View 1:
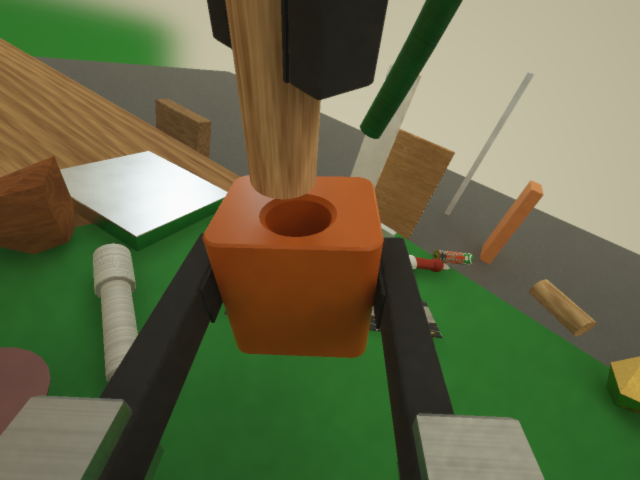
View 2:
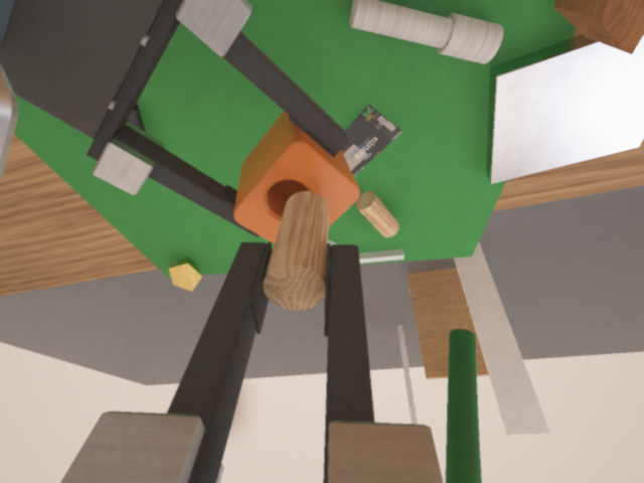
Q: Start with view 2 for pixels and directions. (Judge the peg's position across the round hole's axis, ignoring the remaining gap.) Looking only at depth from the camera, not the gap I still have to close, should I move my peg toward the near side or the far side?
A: Toward the near side.
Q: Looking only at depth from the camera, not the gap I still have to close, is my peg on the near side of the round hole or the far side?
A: It's on the far side.
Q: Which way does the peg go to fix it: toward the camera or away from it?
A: Toward the camera, 1.4 mm.
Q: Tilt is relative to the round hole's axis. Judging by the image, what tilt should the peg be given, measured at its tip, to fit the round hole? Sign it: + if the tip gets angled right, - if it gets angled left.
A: -9.5°
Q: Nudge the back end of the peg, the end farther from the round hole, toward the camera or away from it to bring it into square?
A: Away from it
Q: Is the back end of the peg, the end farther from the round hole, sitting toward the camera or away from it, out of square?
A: Toward the camera
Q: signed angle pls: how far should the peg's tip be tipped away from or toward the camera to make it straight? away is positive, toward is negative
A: -3.7°
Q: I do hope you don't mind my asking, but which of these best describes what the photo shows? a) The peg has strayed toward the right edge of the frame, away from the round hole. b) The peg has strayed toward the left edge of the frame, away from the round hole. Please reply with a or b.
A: a
